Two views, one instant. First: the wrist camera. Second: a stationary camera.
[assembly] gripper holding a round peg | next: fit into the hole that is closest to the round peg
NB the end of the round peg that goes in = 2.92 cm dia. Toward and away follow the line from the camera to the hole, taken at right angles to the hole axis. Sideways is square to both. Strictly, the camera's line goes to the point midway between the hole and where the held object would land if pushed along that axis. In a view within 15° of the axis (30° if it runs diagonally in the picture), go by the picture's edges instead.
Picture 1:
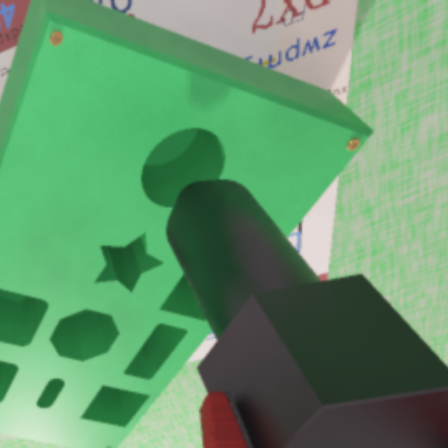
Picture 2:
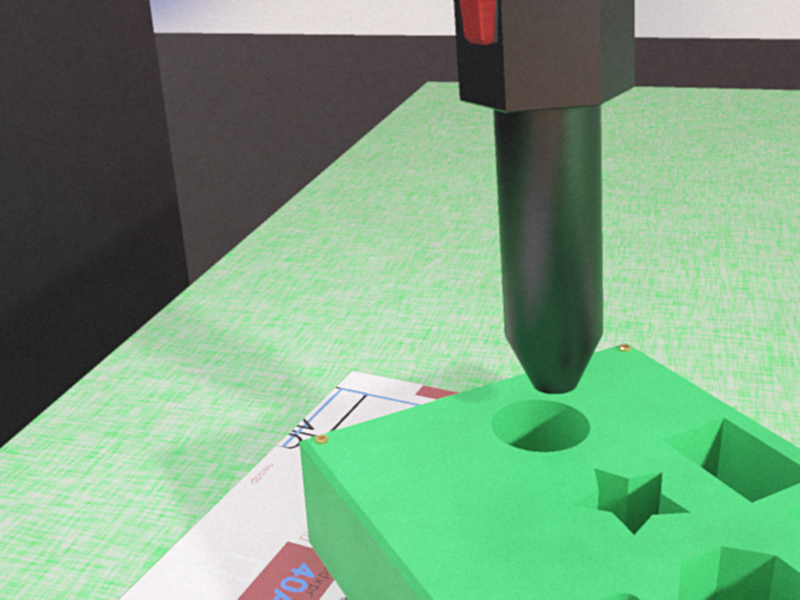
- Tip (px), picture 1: (195, 199)
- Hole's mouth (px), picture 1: (182, 170)
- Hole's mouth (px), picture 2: (540, 424)
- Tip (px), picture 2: (555, 384)
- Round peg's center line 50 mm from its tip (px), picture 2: (550, 228)
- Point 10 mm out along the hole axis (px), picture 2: (541, 397)
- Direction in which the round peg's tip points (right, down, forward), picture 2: [0.09, 0.92, 0.37]
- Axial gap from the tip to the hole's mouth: 15 mm
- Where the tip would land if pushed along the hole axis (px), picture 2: (553, 426)
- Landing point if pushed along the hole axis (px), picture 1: (185, 179)

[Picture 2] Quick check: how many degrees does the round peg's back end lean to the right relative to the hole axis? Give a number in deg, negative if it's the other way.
-3.1

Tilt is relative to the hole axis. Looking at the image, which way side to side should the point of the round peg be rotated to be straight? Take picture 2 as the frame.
Left

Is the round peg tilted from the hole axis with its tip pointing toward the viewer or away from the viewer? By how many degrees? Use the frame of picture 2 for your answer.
Toward, 2.4°
